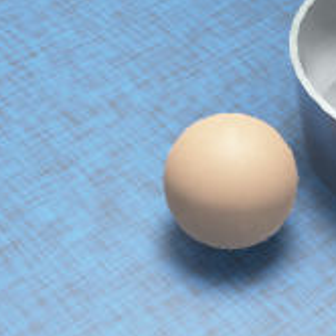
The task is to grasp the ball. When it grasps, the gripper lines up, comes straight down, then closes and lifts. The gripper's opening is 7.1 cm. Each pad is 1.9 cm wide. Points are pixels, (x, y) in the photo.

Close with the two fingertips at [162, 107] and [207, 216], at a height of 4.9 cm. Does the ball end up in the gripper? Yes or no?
No
